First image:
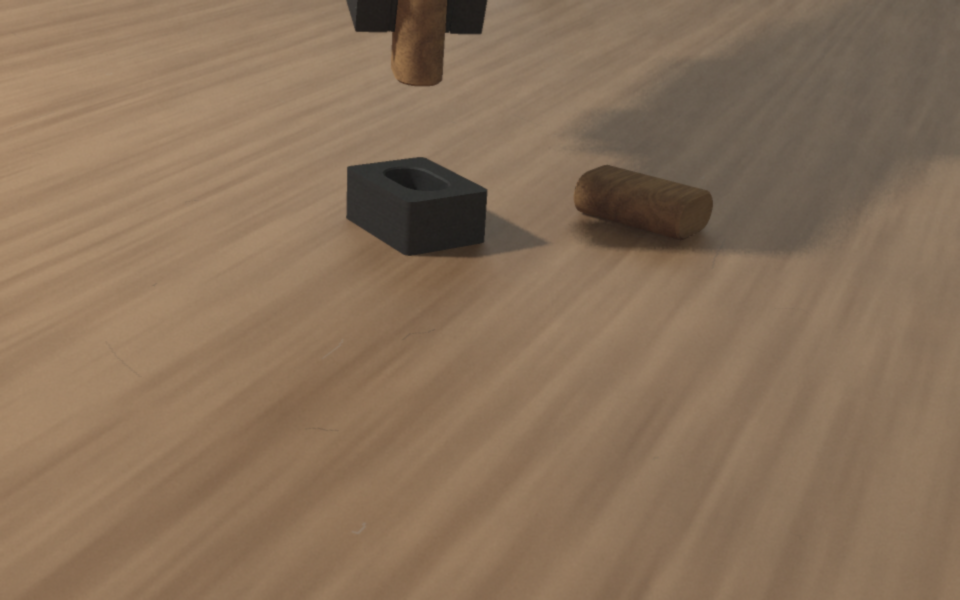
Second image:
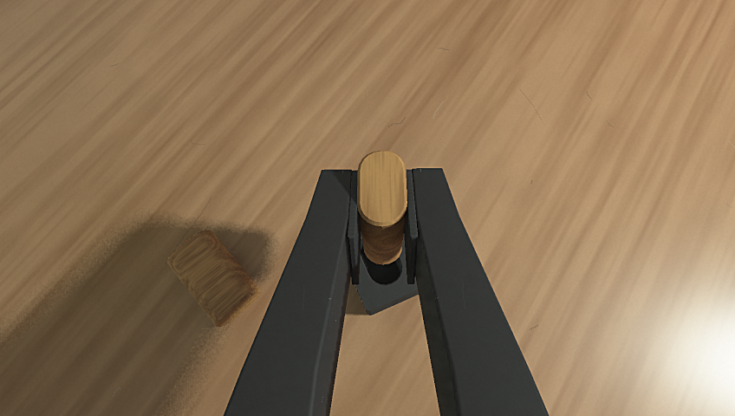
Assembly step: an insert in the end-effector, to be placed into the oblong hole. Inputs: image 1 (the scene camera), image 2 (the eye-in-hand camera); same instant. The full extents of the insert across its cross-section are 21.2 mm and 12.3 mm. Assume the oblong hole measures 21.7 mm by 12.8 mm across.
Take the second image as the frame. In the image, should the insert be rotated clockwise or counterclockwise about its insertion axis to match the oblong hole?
counterclockwise

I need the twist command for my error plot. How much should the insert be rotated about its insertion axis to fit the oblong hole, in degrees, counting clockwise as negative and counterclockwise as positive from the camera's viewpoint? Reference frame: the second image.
23.2°

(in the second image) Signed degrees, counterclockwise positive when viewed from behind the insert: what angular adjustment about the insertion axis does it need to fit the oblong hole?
+23.2

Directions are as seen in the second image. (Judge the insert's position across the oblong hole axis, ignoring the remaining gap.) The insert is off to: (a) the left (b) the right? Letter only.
b

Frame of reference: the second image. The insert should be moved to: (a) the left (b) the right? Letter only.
a

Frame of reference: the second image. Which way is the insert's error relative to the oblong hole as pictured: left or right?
Right

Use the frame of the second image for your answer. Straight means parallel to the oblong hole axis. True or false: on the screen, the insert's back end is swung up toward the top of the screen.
True

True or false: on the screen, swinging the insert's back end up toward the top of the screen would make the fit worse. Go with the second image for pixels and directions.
True

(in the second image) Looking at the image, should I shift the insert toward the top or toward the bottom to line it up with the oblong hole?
Shift it toward the bottom of the image.

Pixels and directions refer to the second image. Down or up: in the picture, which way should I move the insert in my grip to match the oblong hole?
down

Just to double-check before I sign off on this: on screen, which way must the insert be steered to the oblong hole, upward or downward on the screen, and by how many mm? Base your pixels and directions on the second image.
Downward, 0.7 mm
